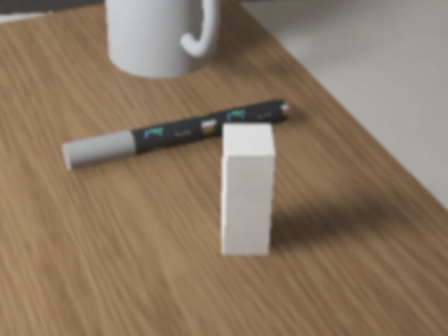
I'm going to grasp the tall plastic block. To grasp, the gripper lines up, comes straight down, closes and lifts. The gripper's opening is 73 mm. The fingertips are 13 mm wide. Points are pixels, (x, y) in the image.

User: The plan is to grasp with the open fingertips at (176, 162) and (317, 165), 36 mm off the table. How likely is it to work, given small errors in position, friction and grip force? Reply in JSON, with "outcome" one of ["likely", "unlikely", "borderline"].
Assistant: {"outcome": "borderline"}
